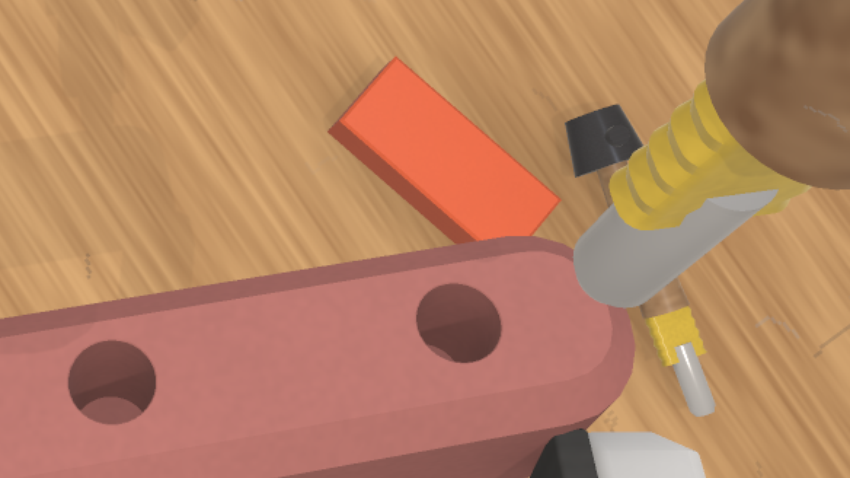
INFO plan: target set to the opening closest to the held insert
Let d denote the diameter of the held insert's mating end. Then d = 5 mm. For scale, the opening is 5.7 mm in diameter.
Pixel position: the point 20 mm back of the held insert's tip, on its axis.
(796, 103)
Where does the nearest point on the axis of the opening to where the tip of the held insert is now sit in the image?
(517, 225)
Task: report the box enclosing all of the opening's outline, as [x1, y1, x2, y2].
[417, 283, 501, 362]
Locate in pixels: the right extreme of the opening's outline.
(501, 322)
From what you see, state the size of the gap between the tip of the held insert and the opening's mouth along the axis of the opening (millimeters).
14 mm
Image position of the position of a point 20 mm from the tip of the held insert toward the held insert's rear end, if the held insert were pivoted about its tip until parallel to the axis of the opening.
(757, 84)
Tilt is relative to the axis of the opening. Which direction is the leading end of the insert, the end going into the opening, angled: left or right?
left
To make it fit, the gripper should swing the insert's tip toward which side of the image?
Right
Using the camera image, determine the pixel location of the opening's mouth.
(459, 321)
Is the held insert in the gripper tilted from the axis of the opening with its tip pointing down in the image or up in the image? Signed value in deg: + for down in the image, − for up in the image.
-2
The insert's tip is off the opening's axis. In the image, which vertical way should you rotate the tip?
Down
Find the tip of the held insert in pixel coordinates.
(606, 274)
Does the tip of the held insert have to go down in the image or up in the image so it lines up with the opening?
up
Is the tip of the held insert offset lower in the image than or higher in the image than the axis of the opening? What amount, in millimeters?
lower, 3 mm
